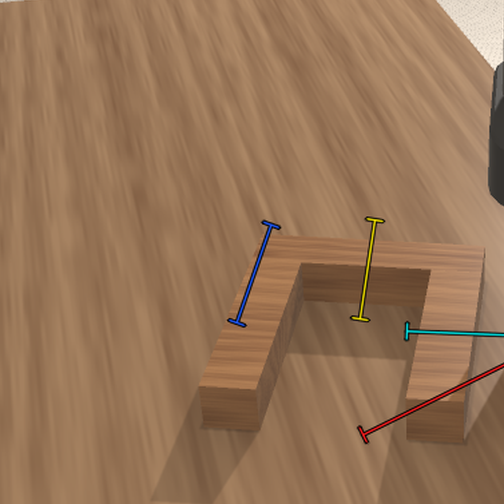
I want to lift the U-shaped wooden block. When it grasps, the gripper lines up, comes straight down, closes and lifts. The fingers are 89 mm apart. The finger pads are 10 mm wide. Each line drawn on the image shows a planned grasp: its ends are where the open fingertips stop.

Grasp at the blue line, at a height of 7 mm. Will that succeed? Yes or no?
No
